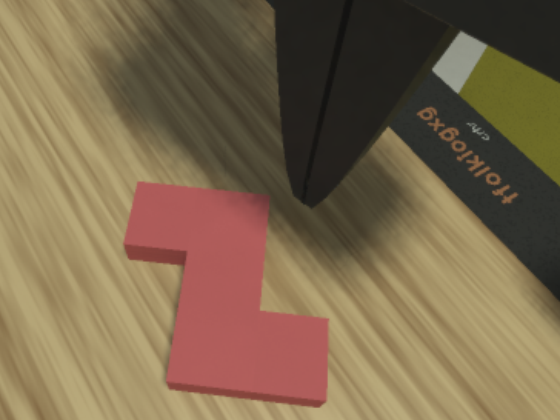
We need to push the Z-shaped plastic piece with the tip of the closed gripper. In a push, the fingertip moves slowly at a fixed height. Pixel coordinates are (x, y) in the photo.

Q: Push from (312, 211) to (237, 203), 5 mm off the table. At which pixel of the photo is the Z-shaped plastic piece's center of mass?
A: (222, 287)

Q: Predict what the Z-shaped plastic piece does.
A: It slides, and turns counterclockwise by about 20° (seen from above).
